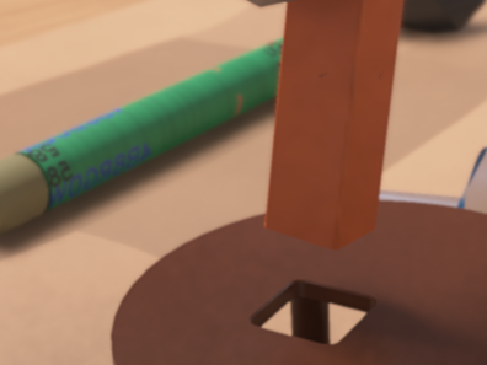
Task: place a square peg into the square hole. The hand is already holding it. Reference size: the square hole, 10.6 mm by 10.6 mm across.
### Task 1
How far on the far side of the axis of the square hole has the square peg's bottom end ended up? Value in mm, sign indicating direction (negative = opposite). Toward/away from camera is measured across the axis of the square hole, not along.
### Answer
3.2
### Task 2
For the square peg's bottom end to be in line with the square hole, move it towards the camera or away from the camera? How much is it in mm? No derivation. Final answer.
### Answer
towards, 3.2 mm
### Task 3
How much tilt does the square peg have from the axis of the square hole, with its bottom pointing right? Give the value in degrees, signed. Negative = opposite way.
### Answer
-8
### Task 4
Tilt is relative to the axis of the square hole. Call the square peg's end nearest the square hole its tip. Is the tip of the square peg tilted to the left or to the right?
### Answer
The tip is tilted to the left.
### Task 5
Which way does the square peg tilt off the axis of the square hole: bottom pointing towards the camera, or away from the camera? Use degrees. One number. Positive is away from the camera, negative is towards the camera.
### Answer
-5
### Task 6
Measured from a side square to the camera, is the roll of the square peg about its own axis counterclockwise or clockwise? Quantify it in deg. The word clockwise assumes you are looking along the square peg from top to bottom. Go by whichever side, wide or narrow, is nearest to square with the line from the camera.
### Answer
clockwise, 29°
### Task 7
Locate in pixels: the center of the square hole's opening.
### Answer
[313, 310]
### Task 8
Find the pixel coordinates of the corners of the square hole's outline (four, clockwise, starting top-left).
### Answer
[245, 321], [296, 278], [378, 298], [332, 345]
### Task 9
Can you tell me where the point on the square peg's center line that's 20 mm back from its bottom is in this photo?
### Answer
[340, 48]
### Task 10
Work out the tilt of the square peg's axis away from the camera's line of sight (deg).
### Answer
69°
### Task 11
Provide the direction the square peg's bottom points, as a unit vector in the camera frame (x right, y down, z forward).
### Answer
[-0.10, 0.97, 0.23]
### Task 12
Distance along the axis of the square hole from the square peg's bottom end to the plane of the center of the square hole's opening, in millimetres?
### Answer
8.3 mm
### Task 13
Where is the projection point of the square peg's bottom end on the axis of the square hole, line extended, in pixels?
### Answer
[310, 241]
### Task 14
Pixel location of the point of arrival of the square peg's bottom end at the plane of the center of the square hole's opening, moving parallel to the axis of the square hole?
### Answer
[323, 294]
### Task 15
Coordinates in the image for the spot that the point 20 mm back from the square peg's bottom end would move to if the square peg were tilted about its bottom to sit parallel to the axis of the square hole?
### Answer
[314, 51]
